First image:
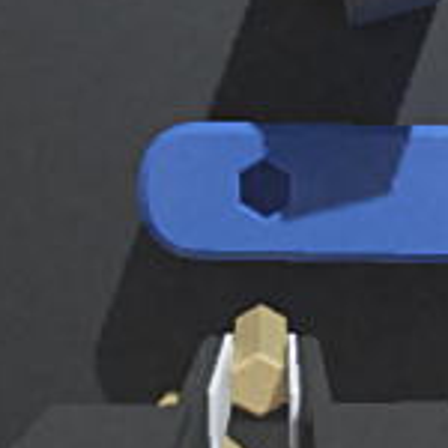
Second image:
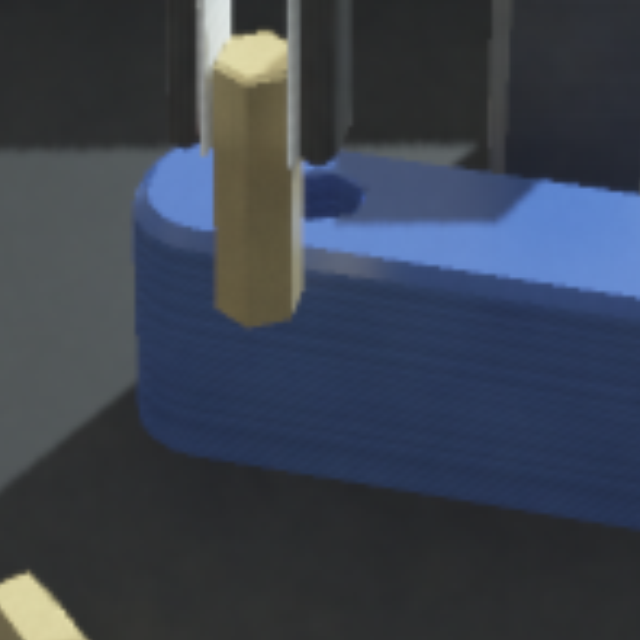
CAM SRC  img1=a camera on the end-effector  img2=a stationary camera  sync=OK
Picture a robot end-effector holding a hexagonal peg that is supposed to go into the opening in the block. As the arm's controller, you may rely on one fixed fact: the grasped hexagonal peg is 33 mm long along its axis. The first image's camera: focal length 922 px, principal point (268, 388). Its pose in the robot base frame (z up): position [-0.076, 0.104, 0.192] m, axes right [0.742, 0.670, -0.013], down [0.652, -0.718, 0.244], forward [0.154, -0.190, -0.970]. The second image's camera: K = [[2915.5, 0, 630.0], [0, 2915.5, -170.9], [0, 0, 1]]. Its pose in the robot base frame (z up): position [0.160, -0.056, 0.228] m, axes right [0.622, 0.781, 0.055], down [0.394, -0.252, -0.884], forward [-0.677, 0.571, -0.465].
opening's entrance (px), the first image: (265, 189)
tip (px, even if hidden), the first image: (261, 331)
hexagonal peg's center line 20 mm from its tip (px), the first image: (260, 361)
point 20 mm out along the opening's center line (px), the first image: (262, 194)
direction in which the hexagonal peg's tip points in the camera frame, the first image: [0.00, -0.29, 0.96]
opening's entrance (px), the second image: (322, 193)
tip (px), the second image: (259, 304)
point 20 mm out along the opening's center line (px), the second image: (322, 47)
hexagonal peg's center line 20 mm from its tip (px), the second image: (258, 156)
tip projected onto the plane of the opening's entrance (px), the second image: (259, 316)
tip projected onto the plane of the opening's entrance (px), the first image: (261, 329)

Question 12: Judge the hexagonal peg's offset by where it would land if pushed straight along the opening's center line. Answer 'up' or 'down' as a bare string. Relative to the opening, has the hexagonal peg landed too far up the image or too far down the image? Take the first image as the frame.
down

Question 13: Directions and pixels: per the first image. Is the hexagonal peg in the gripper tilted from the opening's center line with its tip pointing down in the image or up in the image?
up

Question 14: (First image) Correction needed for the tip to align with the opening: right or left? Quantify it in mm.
0.7 mm right
